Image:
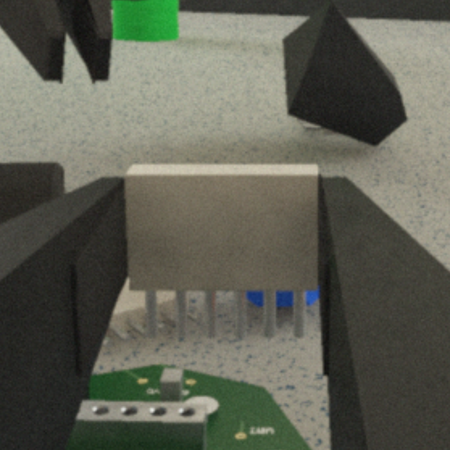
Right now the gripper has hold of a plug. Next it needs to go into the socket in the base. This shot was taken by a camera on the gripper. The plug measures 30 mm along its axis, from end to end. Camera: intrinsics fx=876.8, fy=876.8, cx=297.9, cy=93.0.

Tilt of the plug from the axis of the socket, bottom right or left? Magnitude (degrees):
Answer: 2 degrees right
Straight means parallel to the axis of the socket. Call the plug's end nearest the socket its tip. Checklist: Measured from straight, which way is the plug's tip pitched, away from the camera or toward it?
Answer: The tip is pitched 2° away from the camera.
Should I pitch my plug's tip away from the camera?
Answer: No.
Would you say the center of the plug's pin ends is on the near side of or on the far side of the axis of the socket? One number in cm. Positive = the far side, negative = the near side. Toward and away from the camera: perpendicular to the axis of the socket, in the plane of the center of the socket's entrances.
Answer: -0.39
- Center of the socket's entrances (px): (115, 410)
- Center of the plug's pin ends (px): (225, 335)
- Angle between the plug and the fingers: 90 degrees
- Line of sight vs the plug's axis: 63 degrees
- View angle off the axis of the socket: 61 degrees
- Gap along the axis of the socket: 1.51 cm
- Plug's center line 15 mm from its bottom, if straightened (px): (226, 252)
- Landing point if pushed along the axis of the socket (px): (225, 416)
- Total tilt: 2 degrees
